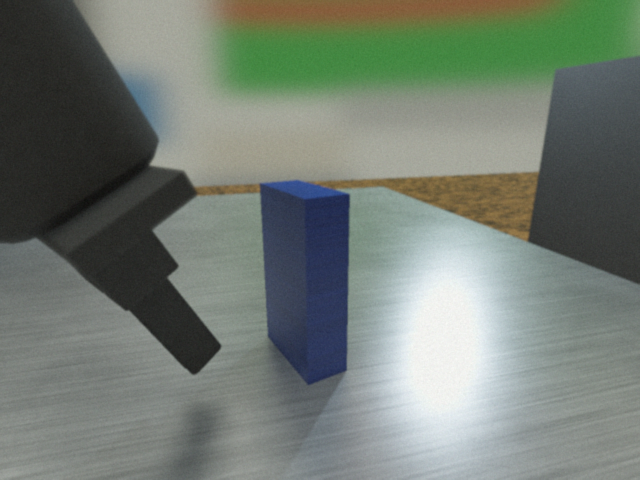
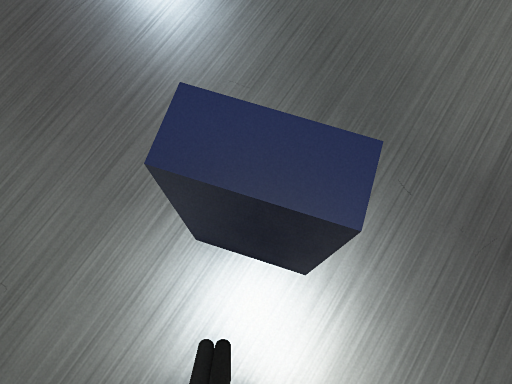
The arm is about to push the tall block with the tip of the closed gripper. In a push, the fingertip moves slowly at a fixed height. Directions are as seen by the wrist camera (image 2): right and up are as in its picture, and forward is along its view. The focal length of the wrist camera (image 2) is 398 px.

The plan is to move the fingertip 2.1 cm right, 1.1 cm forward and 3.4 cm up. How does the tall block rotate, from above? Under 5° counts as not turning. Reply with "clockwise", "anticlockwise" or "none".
anticlockwise

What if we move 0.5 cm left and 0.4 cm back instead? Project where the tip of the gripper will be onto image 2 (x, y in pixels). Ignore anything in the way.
[197, 366]

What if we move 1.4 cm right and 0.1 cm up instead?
[261, 359]
